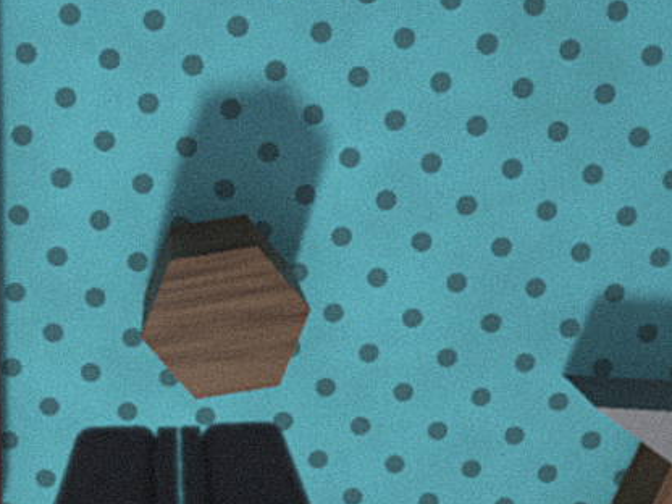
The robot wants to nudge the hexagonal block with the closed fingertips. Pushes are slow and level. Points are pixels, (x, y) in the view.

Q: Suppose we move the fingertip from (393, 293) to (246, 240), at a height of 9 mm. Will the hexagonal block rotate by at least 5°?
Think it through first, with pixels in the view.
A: In the view, it goes mostly left.
The center of mass is at (221, 302). Projected to the push's height, it's at (220, 292).
The push's line passes above the center of mass.
Pushing left, above the center of mass, turns it counterclockwise.
Answer: Yes.
